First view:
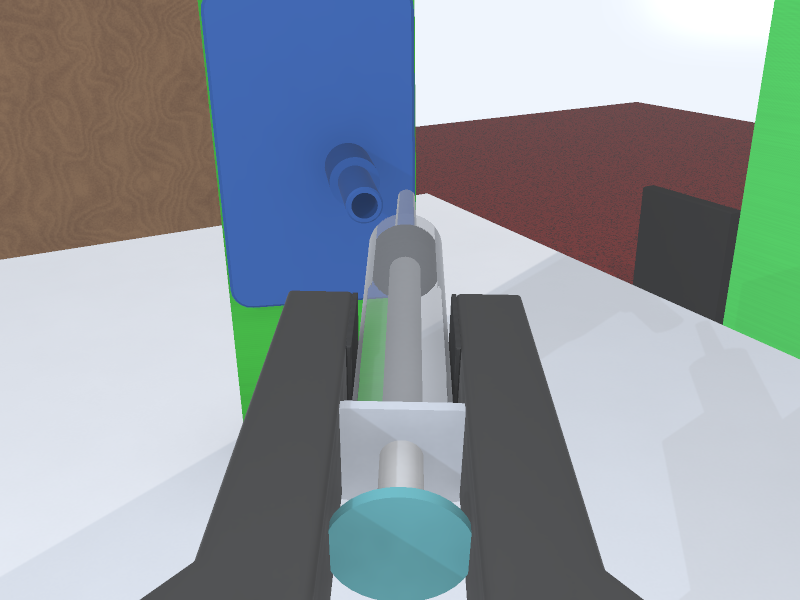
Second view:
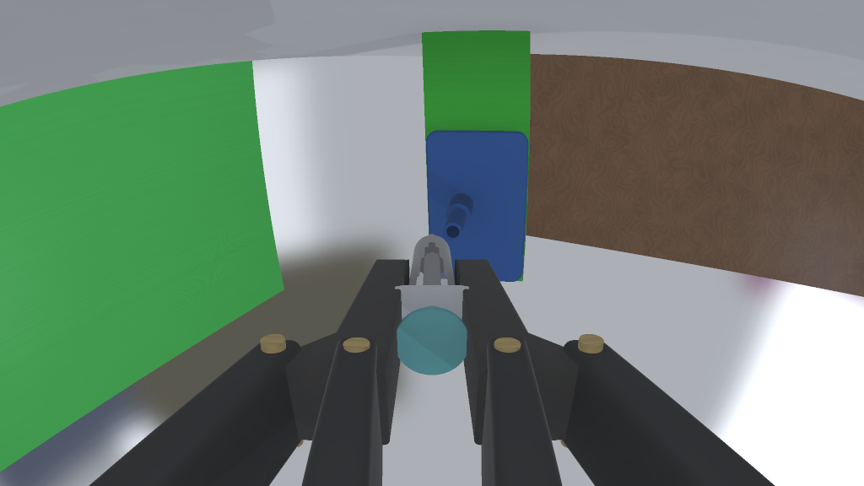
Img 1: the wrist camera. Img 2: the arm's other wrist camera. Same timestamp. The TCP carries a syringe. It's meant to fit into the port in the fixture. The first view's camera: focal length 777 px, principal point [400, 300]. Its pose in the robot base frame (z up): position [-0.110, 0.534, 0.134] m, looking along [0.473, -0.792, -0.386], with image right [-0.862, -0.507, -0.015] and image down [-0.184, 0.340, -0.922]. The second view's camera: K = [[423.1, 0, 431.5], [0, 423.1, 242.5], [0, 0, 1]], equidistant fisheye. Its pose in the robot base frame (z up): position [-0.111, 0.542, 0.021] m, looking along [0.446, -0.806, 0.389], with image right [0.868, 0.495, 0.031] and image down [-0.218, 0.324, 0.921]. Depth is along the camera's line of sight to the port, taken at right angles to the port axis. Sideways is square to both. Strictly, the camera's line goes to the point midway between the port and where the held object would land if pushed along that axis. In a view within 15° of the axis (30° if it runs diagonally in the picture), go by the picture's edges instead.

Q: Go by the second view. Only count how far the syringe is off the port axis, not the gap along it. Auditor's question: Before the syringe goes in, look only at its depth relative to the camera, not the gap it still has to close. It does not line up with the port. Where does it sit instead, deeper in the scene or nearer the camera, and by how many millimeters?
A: Deeper in the scene, 5.0 mm

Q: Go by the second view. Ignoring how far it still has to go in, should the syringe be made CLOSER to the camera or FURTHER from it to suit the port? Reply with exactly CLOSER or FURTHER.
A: CLOSER

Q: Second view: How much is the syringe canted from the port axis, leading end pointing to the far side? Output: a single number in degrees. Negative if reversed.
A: +11

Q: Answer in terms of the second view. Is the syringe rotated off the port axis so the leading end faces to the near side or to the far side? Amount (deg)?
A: 11 degrees to the far side

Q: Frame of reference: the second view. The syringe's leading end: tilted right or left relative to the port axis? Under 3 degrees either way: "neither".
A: left

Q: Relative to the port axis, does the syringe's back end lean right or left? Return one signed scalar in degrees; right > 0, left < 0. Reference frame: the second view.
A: +6

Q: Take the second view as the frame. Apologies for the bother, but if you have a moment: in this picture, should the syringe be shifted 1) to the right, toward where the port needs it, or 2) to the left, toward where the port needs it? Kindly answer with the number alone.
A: 1

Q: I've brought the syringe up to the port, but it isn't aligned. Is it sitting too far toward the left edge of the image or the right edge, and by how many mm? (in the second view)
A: The left edge, 7.4 mm

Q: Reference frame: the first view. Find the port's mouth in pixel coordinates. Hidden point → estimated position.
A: [364, 205]

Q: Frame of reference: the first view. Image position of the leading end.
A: [406, 197]

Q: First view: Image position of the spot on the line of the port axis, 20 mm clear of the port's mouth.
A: [376, 233]

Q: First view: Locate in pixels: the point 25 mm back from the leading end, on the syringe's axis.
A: [405, 251]

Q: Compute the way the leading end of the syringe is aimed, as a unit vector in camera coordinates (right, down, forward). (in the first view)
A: [0.01, -0.52, 0.86]

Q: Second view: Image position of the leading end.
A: [432, 237]

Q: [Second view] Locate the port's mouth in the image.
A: [452, 231]

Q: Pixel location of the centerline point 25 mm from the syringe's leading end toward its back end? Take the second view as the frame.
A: [432, 254]

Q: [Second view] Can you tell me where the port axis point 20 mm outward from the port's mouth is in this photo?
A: [446, 250]

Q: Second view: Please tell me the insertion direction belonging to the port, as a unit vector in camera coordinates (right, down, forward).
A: [0.17, -0.39, 0.91]

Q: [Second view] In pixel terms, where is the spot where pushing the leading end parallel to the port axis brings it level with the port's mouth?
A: [433, 235]

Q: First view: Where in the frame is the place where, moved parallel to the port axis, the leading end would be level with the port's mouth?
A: [404, 194]
